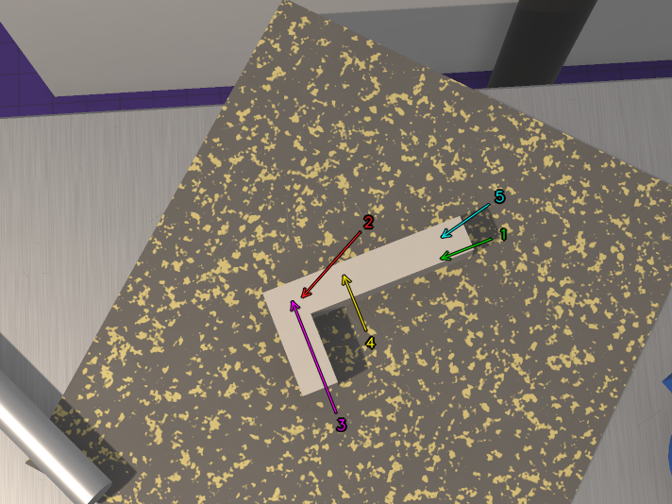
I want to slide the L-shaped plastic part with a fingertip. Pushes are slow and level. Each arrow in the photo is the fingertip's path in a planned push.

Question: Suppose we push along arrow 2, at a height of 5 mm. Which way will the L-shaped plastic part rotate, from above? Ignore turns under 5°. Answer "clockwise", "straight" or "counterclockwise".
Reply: counterclockwise
